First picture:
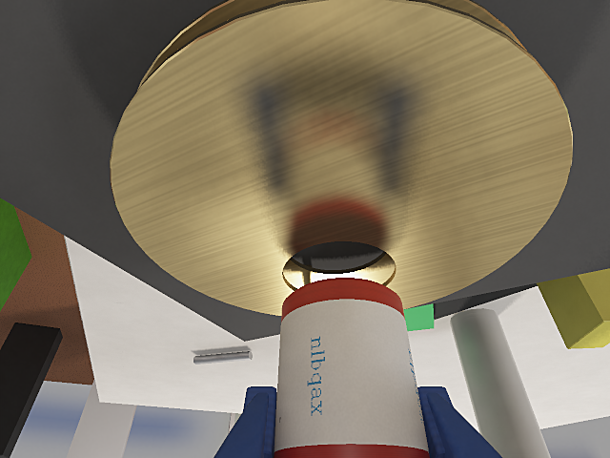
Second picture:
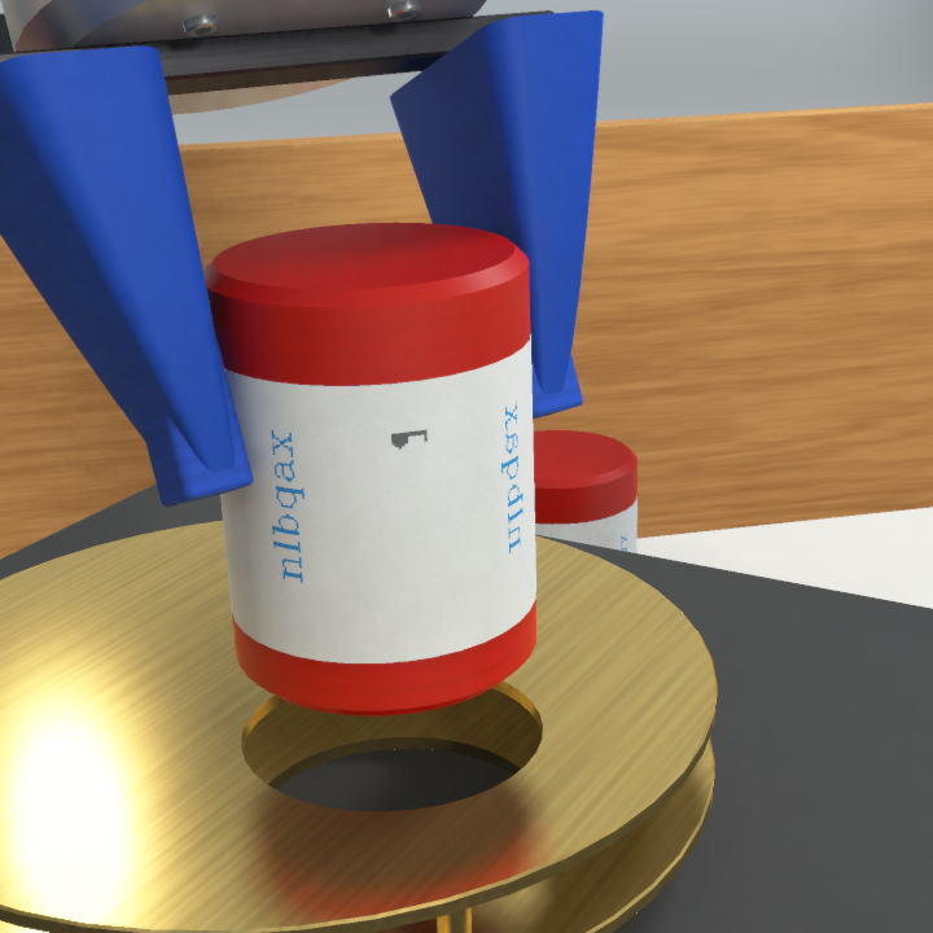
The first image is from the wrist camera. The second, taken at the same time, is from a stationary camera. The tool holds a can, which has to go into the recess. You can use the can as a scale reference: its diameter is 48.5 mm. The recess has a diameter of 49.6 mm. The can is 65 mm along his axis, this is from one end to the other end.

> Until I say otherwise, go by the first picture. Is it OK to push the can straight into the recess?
Yes. It's lined up and straight, so push it straight in.
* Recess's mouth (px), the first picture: (338, 274)
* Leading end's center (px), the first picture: (341, 305)
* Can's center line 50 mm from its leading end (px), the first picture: (349, 447)
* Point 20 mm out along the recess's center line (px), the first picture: (341, 317)
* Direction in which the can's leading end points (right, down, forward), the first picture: [0.01, -0.78, 0.62]
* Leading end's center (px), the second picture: (387, 648)
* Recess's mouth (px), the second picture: (392, 729)
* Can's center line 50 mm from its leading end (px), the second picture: (370, 350)
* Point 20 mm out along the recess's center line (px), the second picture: (387, 619)
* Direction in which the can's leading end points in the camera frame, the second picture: [0.04, 0.94, 0.34]
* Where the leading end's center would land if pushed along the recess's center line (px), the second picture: (391, 728)
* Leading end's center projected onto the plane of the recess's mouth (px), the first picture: (338, 274)
